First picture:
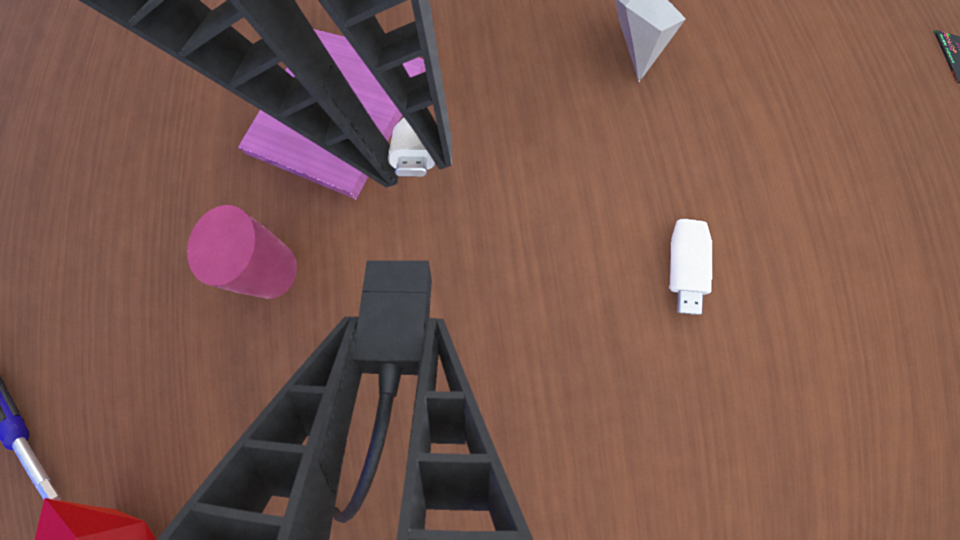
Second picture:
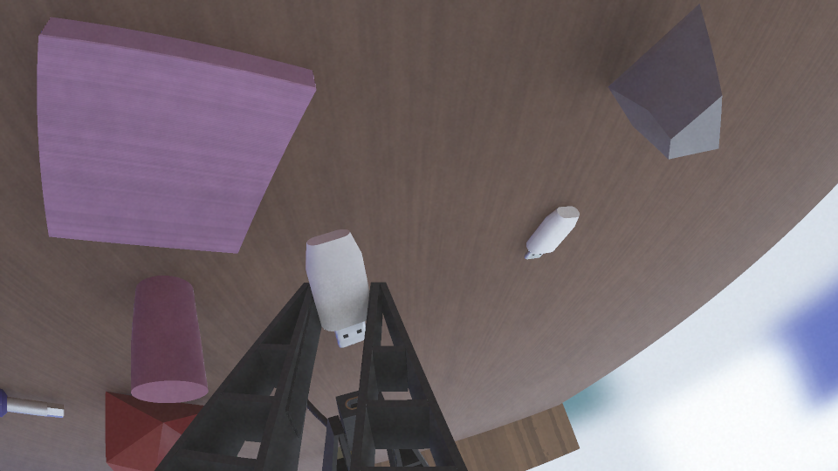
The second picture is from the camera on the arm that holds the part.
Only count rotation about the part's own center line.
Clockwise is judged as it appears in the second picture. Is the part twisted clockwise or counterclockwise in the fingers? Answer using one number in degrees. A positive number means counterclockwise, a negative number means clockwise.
26
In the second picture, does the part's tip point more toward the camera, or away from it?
away
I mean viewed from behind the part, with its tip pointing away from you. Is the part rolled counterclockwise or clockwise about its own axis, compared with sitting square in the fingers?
counterclockwise
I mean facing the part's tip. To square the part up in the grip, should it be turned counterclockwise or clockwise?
counterclockwise
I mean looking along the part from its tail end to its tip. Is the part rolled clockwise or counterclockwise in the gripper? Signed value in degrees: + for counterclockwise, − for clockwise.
26
